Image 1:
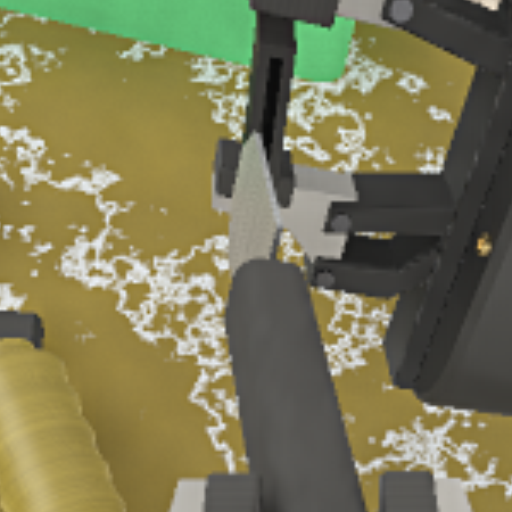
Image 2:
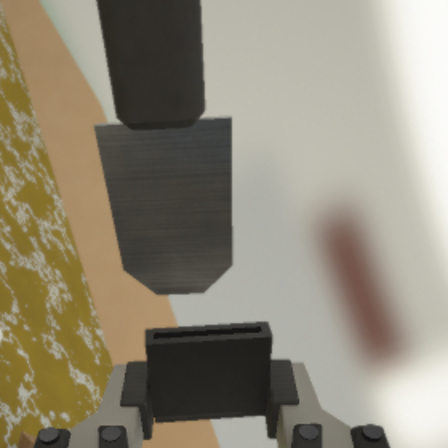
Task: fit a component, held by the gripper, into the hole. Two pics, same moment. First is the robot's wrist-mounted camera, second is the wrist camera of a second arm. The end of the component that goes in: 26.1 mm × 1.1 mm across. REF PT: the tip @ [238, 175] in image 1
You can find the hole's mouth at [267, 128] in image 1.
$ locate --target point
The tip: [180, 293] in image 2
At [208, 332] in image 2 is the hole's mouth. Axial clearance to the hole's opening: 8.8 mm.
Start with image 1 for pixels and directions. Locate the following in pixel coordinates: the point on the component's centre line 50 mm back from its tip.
[270, 329]

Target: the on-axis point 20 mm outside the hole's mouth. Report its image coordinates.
[268, 174]

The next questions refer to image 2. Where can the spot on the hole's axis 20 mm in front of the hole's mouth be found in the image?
[206, 259]

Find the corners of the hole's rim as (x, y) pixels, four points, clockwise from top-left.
[153, 333], [260, 326], [262, 332], [153, 339]

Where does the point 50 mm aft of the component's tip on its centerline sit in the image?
[155, 58]

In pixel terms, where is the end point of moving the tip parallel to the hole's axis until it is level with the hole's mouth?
[182, 323]

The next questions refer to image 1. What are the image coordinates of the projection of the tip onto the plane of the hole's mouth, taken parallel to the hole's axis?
[238, 155]

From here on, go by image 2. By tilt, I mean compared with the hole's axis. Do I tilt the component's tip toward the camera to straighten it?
Yes.

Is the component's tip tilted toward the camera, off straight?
No.

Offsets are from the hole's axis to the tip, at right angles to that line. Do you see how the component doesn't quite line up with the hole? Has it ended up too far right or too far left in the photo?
It's ended up too far left.

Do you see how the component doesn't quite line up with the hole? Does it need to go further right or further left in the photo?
It needs to go further right.

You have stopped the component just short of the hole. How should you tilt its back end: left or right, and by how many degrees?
Right, 2°

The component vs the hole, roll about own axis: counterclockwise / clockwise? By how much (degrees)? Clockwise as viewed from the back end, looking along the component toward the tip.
Clockwise, 5°

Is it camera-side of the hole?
No.

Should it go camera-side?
Yes.
